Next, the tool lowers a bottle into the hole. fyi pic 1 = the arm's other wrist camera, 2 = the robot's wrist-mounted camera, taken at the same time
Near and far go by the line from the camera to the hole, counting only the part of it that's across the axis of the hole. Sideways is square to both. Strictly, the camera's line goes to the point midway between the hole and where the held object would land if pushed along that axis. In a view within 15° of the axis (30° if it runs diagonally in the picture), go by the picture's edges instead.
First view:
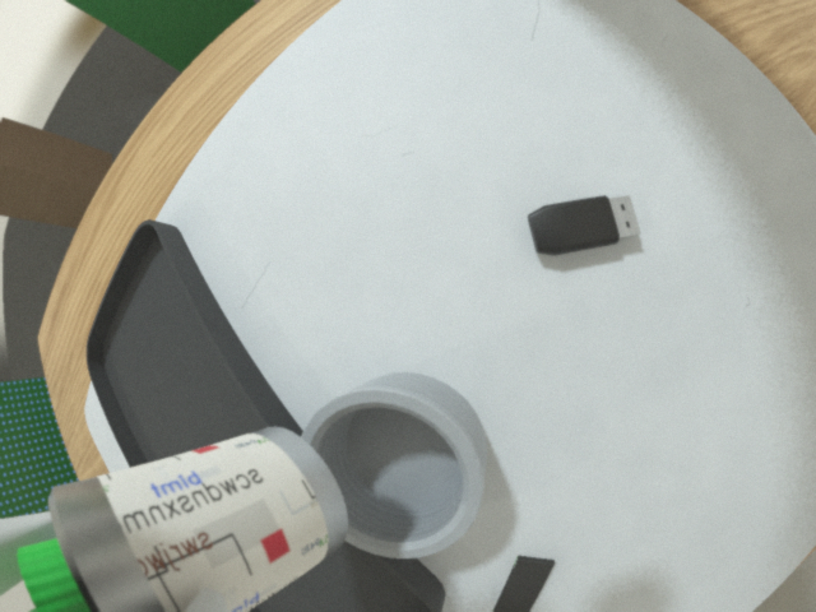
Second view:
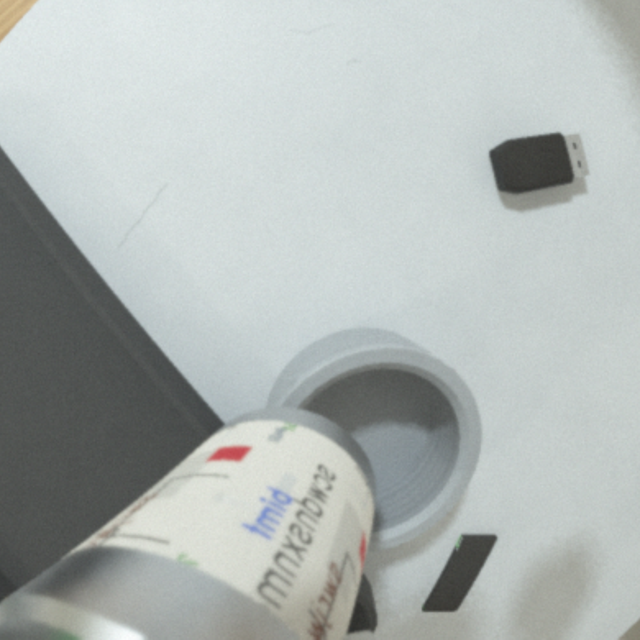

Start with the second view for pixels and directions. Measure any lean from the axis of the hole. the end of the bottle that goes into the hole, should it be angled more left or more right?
left
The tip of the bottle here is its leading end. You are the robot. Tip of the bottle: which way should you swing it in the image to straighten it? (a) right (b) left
b
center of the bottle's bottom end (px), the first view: (298,490)
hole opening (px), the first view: (382,484)
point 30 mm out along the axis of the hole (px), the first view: (340,540)
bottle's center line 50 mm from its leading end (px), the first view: (144,560)
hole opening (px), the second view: (375,461)
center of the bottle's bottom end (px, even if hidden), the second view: (286,487)
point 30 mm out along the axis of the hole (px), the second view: (404,527)
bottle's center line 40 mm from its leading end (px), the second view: (212,604)
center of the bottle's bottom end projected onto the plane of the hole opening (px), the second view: (286,466)
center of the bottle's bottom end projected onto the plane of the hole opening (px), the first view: (316,476)
